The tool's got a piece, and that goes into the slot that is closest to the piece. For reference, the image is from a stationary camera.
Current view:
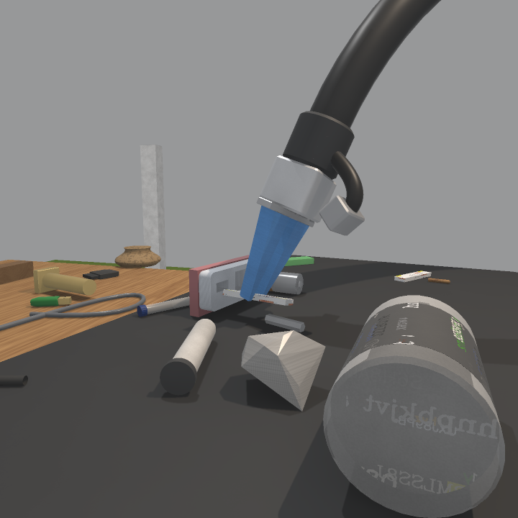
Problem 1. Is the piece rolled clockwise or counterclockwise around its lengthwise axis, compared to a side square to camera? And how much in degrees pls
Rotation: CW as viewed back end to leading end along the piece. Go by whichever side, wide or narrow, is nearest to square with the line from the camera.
4 degrees counterclockwise
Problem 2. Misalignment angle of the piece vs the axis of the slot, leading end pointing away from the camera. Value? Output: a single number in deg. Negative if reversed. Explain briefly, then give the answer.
Leading end at (227, 292)
50 mm back along its center line: (269, 299)
If it were straight, that would be at (269, 299)
The difference has a component of 0.0 px closer to the camera
At about 0.5 px/mm, that's 0.0 / 0.5 = 0.0 mm
Its back end leans asin(0.0 / 50) = 0° that way
So: 0
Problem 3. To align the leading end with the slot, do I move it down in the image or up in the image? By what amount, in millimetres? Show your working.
Leading end at (227, 292), slot at (222, 286)
Gap along the axis ≈ 5.8 mm
Pushed straight in, it lands at (223, 291)
Its miss has a component of 5.4 px down in the image
Scale that way ≈ 0.98 px/mm
Offset = 5.4 / 0.98 = 5.5 mm
So: 5.5 mm up
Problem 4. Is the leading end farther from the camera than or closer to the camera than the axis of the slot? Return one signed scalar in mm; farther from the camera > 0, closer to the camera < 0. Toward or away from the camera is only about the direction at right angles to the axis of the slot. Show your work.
Leading end at (227, 292), slot at (222, 286)
Gap along the axis ≈ 5.8 mm
Pushed straight in, it lands at (223, 291)
Its miss has a component of 1.4 px farther from the camera
Scale that way ≈ 0.56 px/mm
Offset = 1.4 / 0.56 = 2.5 mm
So: 2.5
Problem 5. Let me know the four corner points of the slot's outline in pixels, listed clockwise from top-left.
(216, 283), (228, 279), (228, 288), (216, 292)
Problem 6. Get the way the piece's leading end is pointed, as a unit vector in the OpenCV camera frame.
[-0.86, -0.08, 0.51]
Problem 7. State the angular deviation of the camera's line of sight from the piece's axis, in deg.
55
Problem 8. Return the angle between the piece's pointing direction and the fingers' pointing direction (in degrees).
71
